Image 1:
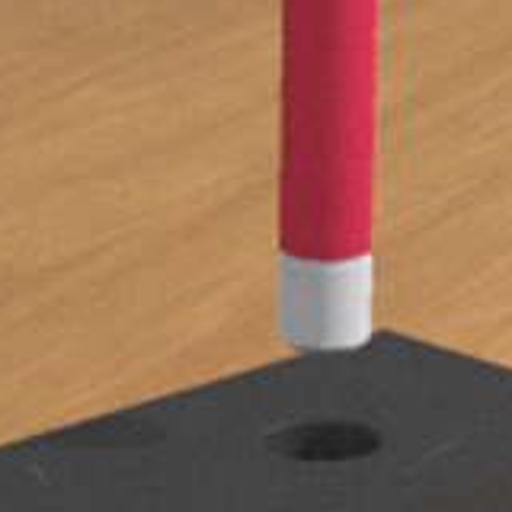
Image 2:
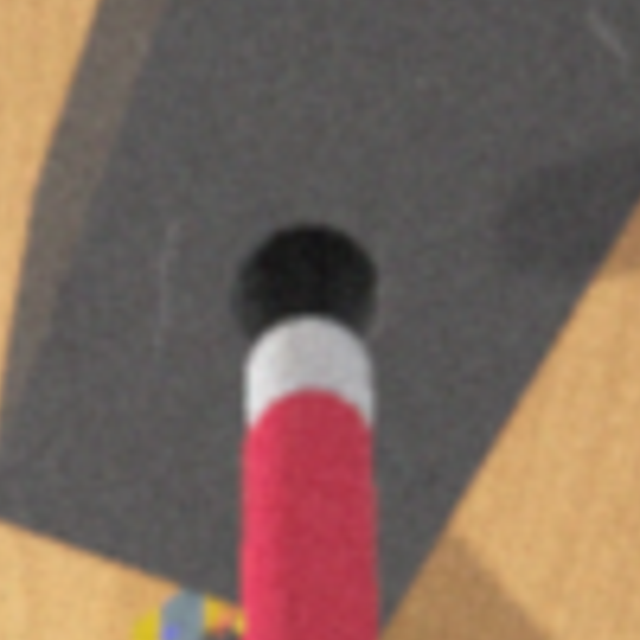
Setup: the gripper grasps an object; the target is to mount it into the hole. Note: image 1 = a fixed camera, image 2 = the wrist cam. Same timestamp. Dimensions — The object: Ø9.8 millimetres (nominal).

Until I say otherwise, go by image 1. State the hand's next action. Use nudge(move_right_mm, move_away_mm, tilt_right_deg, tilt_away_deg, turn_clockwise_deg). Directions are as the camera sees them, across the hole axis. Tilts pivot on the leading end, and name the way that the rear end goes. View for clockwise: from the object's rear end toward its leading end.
nudge(0.0, 0.0, 0, 0, 0)
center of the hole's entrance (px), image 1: [320, 439]
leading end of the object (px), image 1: [322, 342]
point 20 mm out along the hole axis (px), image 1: [324, 260]
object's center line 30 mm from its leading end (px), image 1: [328, 67]
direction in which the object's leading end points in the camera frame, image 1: [-0.04, 0.96, 0.29]
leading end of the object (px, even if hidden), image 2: [309, 369]
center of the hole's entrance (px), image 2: [309, 298]
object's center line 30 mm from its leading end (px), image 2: [309, 599]
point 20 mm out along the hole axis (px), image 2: [309, 433]
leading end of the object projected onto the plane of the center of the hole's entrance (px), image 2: [309, 298]
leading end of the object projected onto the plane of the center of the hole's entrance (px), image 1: [320, 439]
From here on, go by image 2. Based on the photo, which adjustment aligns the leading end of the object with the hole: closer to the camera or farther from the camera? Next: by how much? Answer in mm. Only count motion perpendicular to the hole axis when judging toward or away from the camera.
0.0 mm
